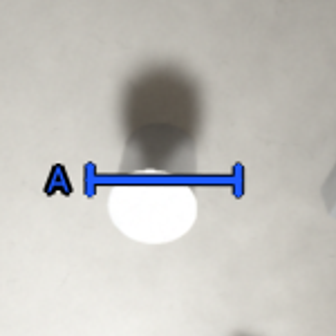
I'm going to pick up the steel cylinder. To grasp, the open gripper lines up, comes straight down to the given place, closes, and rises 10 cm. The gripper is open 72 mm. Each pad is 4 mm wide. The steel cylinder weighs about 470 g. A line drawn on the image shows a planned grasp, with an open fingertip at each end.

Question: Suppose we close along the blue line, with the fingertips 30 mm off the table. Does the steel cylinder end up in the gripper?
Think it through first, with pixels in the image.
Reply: Open fingertips: (90, 179) and (238, 180)
Way in: clear.
The fingers overlap it by 18 mm from their tips.
Width at the pads: 38 mm
Once gripped, the pads press on it about 10° from head-on.
Weight: about 470 g
Center of mass: (156, 179), 4 mm horizontally from the middle of where it's gripped
The pads can hold that.
Answer: Yes
